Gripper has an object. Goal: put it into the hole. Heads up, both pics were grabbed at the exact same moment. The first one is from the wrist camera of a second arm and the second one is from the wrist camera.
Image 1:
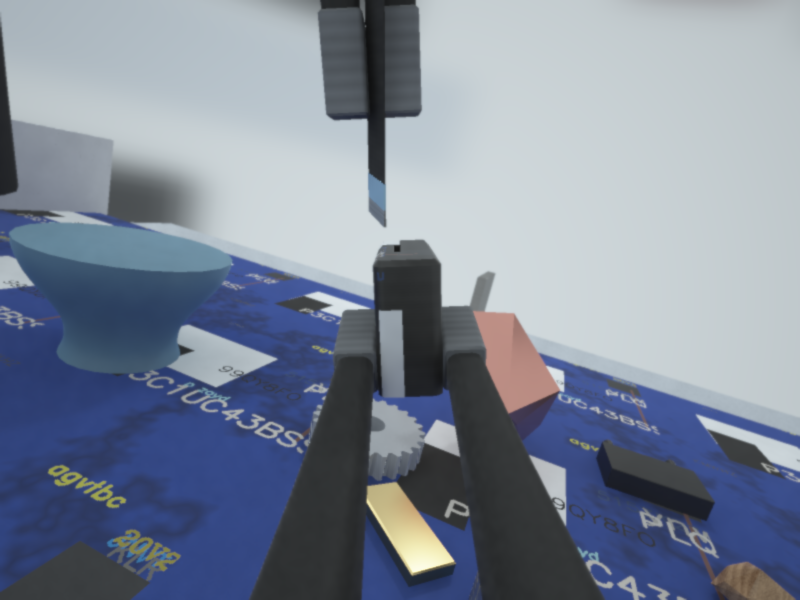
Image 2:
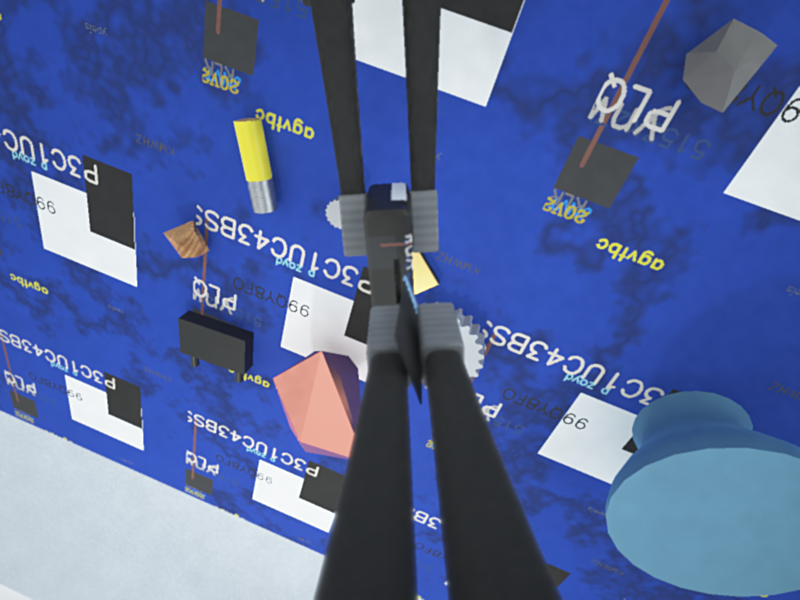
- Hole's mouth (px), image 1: (396, 248)
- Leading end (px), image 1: (377, 219)
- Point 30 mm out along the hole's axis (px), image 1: (392, 120)
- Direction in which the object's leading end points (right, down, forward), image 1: [-0.01, 0.90, 0.44]
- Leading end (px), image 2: (413, 295)
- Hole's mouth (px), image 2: (398, 282)
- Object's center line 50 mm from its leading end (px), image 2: (408, 364)
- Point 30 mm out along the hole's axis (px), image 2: (398, 336)
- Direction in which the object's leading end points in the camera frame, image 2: [0.05, -0.29, 0.96]
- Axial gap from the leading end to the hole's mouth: 7.3 mm
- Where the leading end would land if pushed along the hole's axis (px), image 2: (412, 283)
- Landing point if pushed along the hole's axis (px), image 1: (378, 248)
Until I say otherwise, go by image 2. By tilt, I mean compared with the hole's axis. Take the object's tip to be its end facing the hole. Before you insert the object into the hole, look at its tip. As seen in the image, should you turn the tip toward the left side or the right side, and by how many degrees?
The left side, 3 degrees
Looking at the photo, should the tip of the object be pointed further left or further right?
It should be pointed further left.
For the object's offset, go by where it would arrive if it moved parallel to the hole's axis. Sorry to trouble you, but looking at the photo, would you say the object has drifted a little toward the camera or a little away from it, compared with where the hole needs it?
away
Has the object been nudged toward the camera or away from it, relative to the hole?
Away from it
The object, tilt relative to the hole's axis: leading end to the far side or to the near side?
Far side
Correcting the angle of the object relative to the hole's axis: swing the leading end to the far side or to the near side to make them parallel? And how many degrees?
Near side, 13 degrees
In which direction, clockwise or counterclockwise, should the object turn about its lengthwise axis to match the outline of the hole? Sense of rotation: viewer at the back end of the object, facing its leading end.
Clockwise
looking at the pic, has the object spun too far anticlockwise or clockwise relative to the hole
anticlockwise
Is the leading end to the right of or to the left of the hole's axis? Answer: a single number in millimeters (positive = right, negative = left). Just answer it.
+4.7
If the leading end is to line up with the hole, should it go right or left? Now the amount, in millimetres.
Left, 4.7 mm
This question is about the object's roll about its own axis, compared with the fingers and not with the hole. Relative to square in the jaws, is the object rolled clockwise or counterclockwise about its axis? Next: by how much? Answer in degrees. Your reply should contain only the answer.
Counterclockwise, 17 degrees
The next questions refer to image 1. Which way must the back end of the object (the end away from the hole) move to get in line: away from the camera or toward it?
Away from the camera
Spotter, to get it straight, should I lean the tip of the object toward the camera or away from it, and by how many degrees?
Toward the camera, 13°
